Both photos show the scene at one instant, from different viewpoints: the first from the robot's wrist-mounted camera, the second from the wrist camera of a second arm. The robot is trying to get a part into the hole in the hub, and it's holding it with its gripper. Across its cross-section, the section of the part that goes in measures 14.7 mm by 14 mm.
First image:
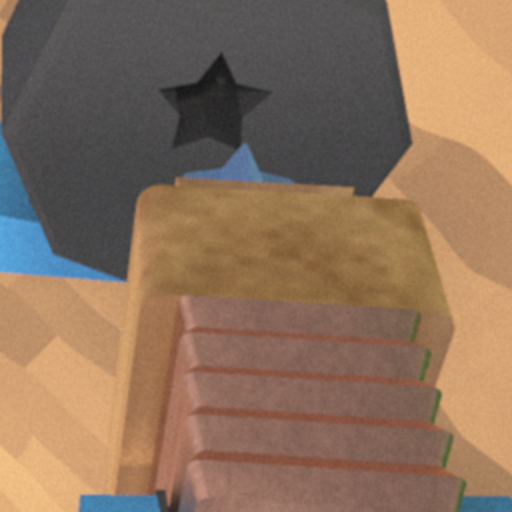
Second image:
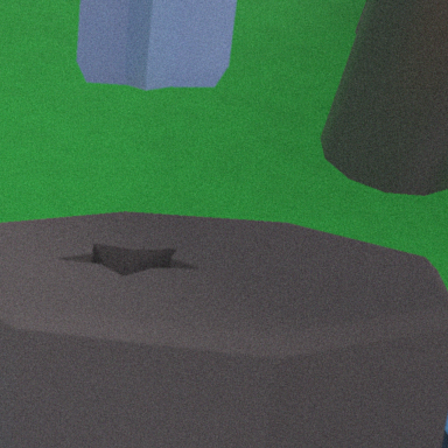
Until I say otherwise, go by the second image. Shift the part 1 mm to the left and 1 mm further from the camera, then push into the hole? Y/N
No. That move goes the wrong way. Swing the part's tail end 3 deg further from the camera, pivoting on its leading end. Shift the part 1 mm to the left and 1 mm nearer to the camera. Then guide it straight in.
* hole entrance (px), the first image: (212, 107)
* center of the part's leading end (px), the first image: (235, 190)
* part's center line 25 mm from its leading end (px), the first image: (250, 316)
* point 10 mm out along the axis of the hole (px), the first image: (221, 147)
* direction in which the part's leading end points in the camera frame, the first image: [0.07, -0.70, 0.71]
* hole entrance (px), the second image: (129, 258)
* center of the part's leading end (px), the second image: (150, 82)
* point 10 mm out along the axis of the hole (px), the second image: (136, 164)
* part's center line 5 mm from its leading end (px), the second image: (155, 30)
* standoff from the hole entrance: 18 mm
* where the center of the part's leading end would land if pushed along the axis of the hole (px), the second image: (137, 256)
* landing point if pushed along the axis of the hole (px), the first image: (217, 114)
